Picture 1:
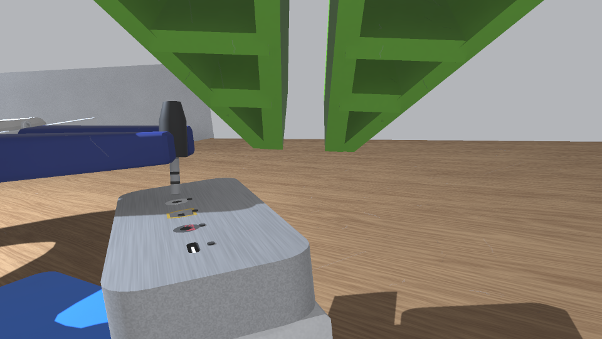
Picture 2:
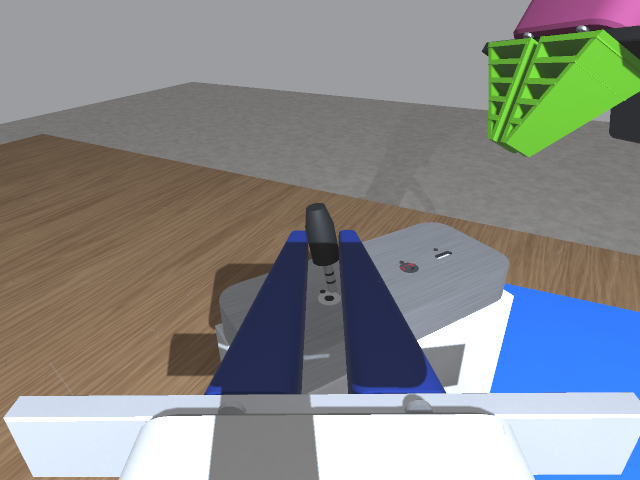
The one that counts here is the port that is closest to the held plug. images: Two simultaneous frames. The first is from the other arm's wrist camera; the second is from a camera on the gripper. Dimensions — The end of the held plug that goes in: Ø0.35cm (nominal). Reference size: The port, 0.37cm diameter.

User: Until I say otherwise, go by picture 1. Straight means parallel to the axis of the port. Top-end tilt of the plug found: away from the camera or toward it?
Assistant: The top end is tilted 8° away from the camera.
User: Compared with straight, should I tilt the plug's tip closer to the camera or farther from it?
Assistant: Farther from the camera.
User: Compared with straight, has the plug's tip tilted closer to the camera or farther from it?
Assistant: Closer to the camera.
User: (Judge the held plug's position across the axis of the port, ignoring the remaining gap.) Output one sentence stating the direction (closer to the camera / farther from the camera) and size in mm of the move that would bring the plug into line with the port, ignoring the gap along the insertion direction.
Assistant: Move it 1.5 mm farther from the camera.
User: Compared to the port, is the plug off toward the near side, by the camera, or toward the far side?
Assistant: Toward the near side, 1.5 mm.
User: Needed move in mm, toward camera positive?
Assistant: -1.5 mm
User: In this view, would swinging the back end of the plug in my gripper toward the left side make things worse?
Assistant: No
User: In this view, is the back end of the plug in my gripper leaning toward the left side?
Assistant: No
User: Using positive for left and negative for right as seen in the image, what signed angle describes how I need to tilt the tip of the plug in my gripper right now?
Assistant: -6°
